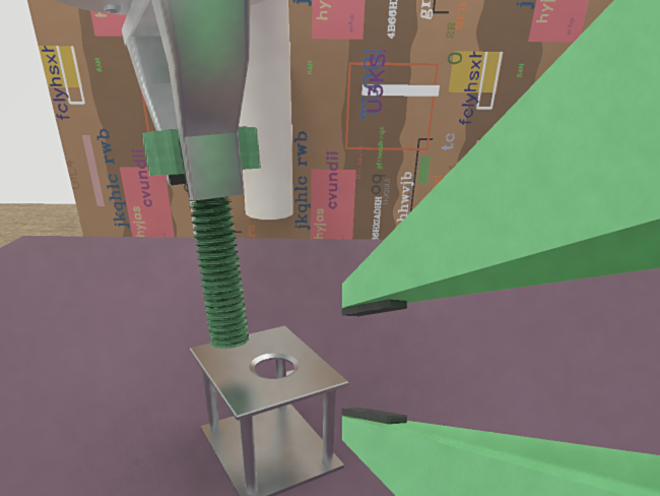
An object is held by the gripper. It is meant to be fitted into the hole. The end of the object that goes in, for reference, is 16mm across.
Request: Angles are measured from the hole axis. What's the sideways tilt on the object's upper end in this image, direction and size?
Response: Left, 3°

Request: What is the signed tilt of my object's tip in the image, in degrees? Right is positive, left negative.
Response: 3°
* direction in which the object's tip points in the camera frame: [0.06, 0.92, 0.39]
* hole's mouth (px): (274, 365)

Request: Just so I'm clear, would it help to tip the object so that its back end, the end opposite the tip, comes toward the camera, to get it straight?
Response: Yes
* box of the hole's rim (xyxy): [254, 355, 294, 376]
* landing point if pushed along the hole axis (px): (232, 369)
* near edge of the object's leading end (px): (229, 348)
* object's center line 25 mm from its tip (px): (221, 280)
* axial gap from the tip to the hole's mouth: 13 mm

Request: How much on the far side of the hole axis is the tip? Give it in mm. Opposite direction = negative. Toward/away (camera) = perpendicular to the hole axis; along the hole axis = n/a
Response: -1

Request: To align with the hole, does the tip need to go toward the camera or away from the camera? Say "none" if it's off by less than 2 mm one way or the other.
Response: none

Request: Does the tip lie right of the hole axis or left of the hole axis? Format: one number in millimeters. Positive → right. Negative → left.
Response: -17

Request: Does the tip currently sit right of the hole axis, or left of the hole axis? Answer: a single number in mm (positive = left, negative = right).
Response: 17
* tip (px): (230, 341)
